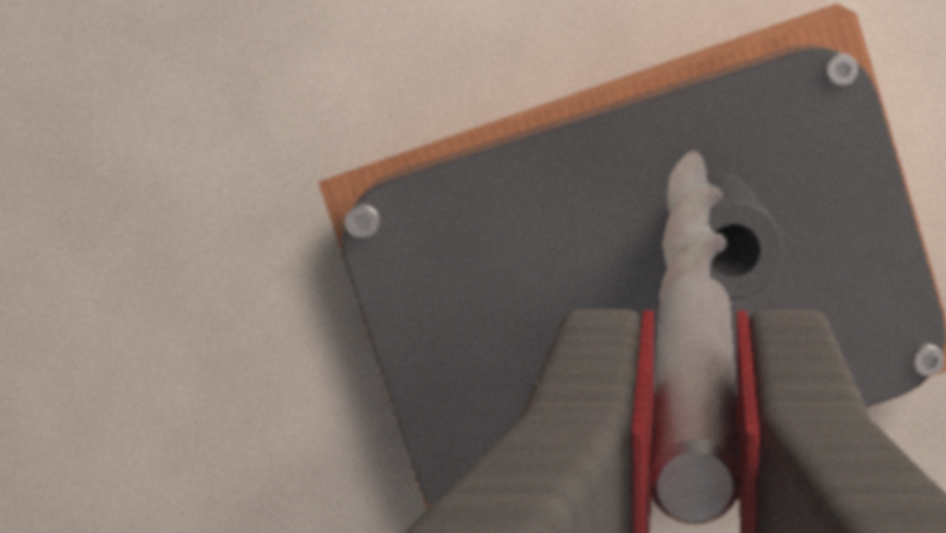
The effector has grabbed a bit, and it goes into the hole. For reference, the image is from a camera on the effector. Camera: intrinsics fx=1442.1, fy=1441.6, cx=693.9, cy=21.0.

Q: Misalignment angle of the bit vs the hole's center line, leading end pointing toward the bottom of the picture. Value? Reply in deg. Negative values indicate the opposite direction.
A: -7

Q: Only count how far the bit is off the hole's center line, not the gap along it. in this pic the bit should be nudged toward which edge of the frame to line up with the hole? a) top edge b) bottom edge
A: b

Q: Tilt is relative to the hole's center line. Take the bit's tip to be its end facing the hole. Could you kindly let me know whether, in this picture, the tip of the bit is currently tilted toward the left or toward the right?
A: The tip is tilted toward the right.

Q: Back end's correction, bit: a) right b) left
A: a

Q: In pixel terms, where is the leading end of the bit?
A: (694, 176)

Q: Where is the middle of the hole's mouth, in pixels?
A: (733, 250)

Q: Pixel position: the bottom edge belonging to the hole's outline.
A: (733, 277)

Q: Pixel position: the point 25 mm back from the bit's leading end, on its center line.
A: (694, 227)

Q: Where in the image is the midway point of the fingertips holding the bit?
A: (694, 385)

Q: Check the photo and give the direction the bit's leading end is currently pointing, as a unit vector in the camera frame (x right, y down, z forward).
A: [0.00, -0.18, 0.98]

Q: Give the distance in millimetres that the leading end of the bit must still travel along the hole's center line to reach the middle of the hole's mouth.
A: Hard to tell when looking along the axis: about 0 to 21 mm. A side view would help.

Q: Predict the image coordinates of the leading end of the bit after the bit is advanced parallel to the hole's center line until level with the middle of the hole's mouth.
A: (693, 174)
